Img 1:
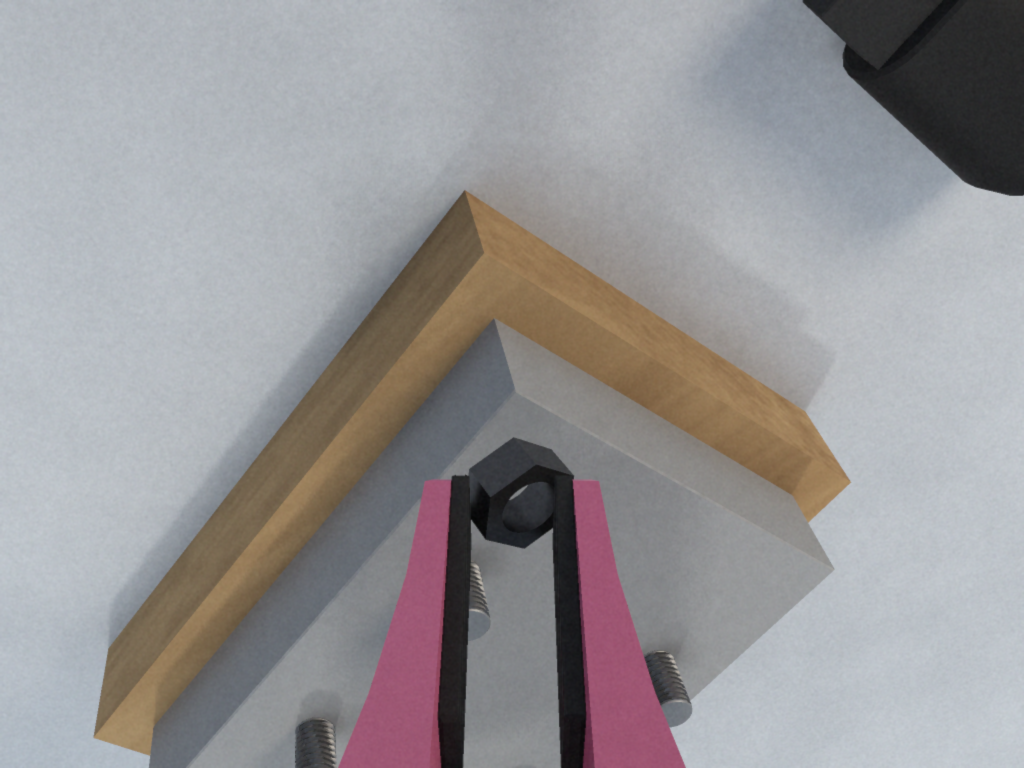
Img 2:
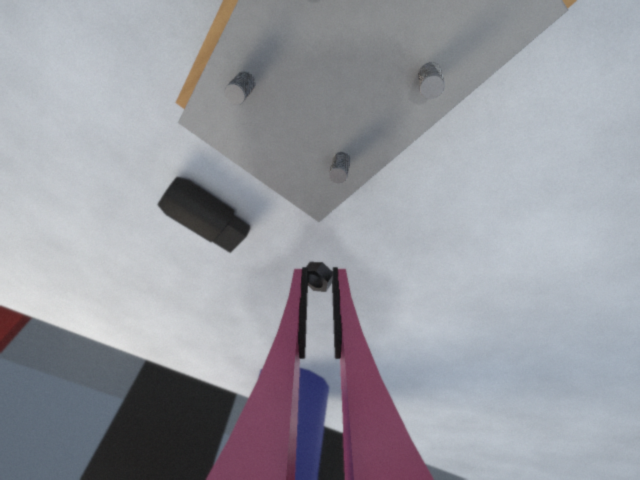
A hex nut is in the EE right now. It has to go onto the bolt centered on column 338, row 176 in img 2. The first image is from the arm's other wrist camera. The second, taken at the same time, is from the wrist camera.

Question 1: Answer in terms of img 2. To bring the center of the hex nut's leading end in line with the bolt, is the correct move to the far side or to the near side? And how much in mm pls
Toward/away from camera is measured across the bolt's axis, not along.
near side, 33.2 mm

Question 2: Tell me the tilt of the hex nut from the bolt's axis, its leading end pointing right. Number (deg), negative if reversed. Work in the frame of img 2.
18.3

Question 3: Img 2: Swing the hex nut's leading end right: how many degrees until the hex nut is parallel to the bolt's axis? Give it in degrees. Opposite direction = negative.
-18.3

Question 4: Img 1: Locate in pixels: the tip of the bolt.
[468, 626]

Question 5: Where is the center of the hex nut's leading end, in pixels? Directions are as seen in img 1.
[507, 478]

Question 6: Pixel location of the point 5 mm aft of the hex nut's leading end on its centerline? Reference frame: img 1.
[529, 507]

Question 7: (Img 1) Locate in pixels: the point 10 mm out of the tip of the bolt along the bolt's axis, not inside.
[479, 686]

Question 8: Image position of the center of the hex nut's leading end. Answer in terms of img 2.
[321, 271]

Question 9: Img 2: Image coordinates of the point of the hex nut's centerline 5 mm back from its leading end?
[314, 281]

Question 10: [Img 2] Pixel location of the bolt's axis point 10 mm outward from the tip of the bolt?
[333, 195]

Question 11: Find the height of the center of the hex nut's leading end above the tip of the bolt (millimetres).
11.3 mm

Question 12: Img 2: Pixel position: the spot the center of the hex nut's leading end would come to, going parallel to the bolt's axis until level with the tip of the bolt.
[326, 248]

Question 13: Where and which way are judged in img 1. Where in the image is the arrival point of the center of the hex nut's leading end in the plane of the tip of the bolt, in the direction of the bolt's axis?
[490, 415]

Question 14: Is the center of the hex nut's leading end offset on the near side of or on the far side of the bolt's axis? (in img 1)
near side

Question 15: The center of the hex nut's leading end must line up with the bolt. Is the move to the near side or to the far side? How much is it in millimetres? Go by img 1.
far side, 32.2 mm

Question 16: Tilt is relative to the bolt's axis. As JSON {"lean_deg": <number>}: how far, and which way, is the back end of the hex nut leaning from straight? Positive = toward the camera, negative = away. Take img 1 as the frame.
{"lean_deg": -4.6}

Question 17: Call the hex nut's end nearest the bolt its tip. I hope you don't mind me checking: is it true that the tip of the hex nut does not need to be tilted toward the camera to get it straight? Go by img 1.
Yes
